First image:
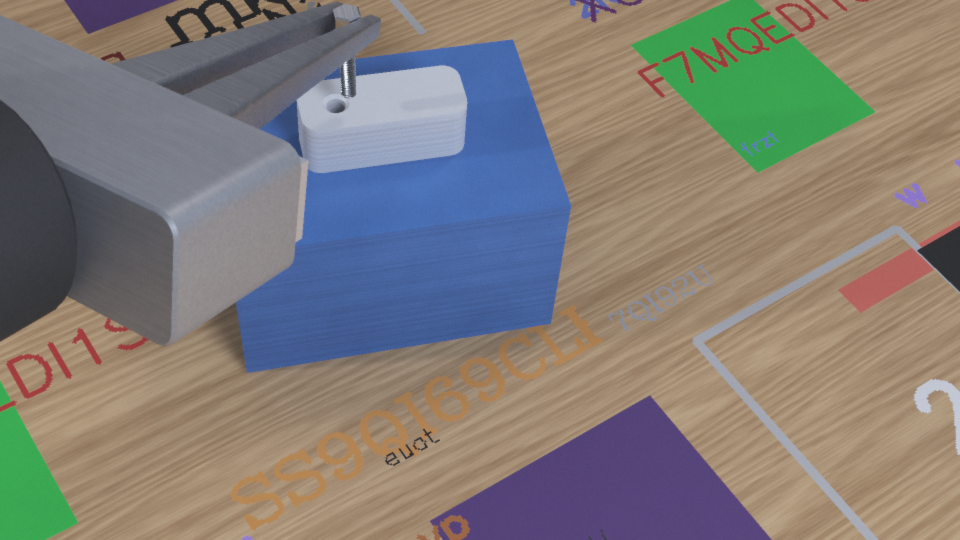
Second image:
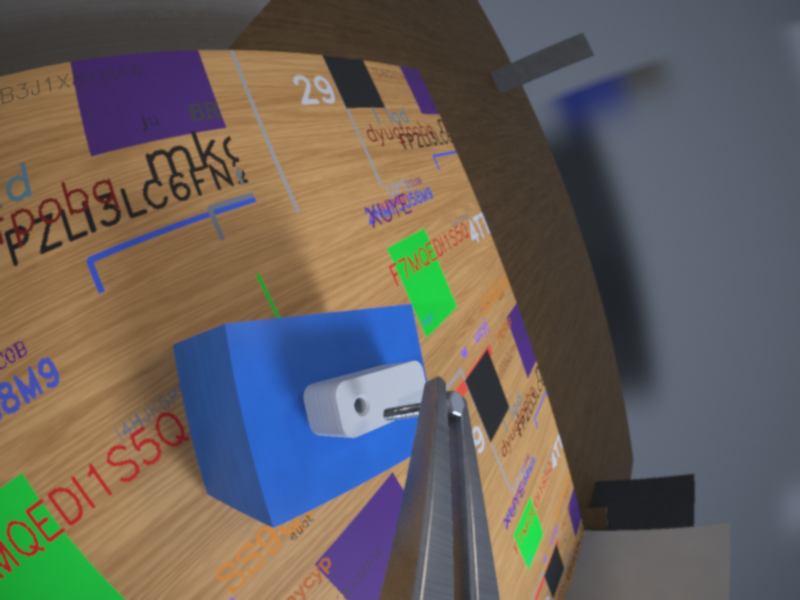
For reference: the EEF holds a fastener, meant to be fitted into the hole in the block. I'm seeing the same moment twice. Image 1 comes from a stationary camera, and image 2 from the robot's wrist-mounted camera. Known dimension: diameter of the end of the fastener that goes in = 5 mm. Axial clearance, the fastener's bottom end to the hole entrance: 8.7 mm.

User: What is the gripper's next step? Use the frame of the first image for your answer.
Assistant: Swing the fastener's tail end 6° toward the viewer, pivoting on its tip. Shift the fastener 4.1 mm to the left and 4.2 mm away from the viewer. Then slide it straight in.
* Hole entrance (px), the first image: (335, 103)
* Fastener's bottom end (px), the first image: (348, 93)
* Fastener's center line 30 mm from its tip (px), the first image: (346, 17)
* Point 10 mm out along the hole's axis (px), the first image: (335, 81)
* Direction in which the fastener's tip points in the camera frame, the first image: [-0.05, 0.68, 0.74]
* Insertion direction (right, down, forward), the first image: [-0.06, 0.60, 0.80]
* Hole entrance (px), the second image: (362, 405)
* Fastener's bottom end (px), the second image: (387, 414)
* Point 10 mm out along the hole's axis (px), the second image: (380, 404)
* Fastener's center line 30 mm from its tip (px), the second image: (452, 403)
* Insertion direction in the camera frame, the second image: [-0.77, 0.20, 0.61]
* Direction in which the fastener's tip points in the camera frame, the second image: [-0.75, 0.29, 0.59]
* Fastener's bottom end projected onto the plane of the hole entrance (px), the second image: (370, 414)
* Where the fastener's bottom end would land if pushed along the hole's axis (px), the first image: (349, 112)
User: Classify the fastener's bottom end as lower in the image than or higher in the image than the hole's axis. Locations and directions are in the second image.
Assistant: Lower
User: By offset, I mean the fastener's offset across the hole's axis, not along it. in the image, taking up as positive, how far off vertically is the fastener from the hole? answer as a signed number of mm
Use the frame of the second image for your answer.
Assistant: -3.8 mm
